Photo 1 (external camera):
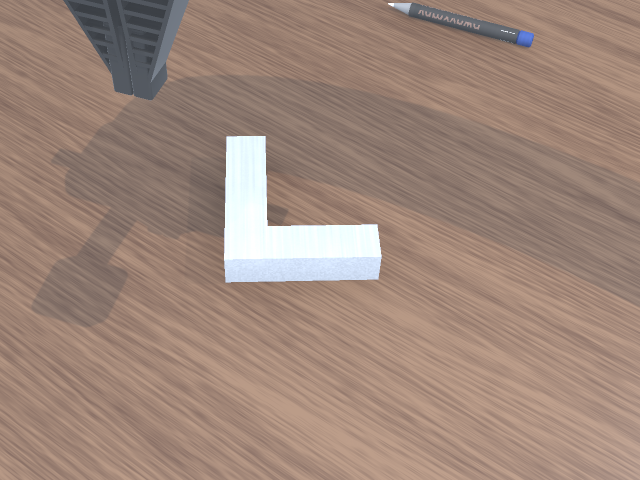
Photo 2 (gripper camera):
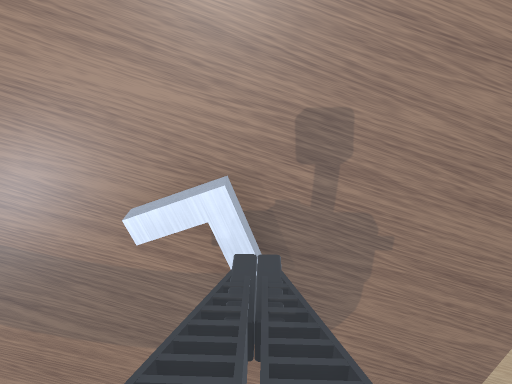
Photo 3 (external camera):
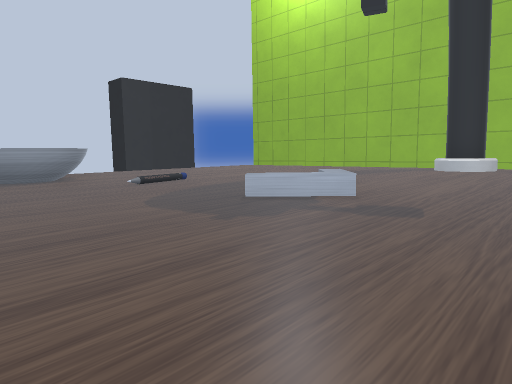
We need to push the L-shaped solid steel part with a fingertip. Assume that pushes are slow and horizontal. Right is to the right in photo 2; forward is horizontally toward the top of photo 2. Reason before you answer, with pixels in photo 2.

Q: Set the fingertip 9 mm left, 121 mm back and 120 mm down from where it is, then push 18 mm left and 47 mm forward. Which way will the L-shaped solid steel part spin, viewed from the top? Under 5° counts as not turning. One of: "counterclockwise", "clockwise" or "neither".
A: Center of mass: (209, 229)
Path: (249, 306) to (224, 255)
The line of the push goes through the center of mass.
That leaves almost no lever to turn it.
Answer: neither
